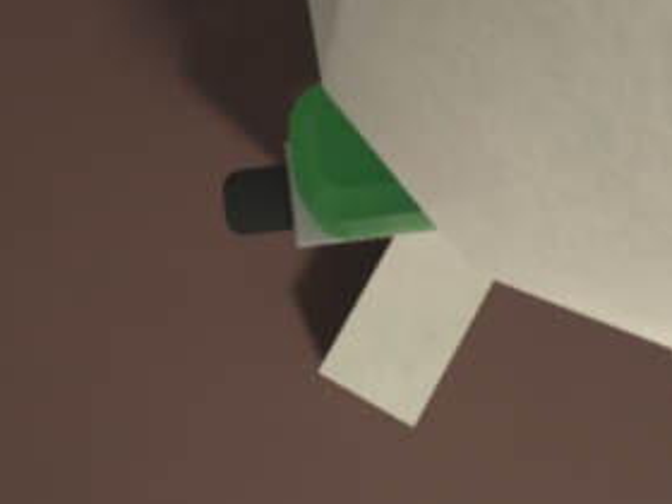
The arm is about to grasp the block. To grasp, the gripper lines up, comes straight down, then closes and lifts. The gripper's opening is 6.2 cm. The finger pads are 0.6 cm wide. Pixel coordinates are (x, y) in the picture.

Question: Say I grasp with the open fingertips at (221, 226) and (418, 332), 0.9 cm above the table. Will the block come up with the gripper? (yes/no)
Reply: no
